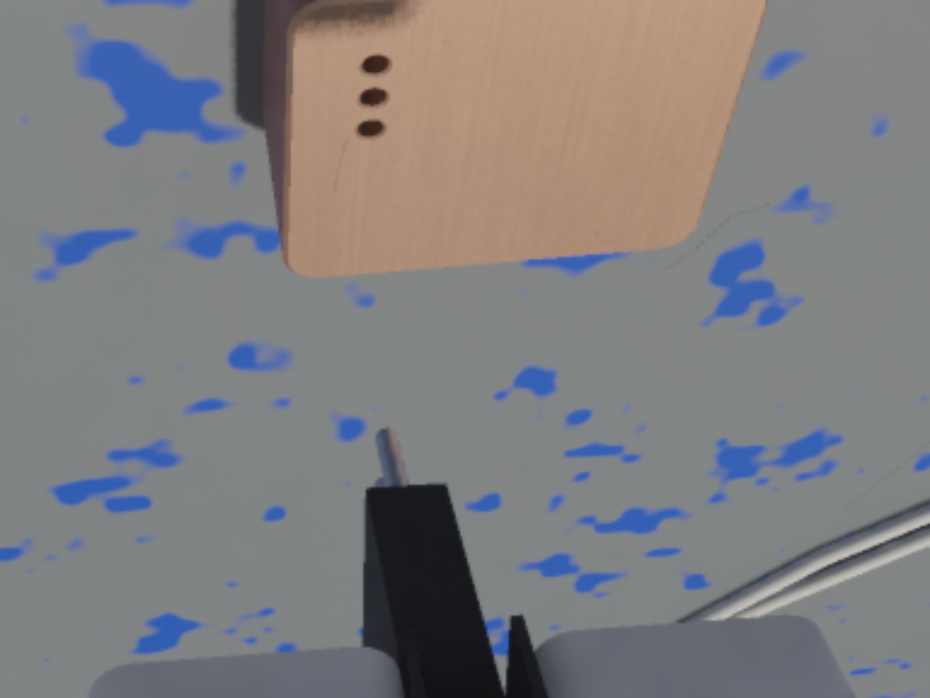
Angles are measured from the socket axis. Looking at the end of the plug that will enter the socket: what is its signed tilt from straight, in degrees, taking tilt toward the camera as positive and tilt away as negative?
-22.7°
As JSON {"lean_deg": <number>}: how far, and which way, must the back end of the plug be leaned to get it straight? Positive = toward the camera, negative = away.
{"lean_deg": -22.7}
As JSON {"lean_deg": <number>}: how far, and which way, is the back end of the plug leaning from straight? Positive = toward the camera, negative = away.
{"lean_deg": 22.7}
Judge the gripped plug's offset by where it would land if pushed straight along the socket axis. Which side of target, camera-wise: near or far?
Near.
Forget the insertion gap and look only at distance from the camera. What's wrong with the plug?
Too close to the camera.
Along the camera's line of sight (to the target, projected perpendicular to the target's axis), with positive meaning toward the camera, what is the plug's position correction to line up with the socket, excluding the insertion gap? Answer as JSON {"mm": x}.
{"mm": -2}
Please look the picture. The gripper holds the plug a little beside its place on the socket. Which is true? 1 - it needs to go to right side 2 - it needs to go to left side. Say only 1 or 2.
1
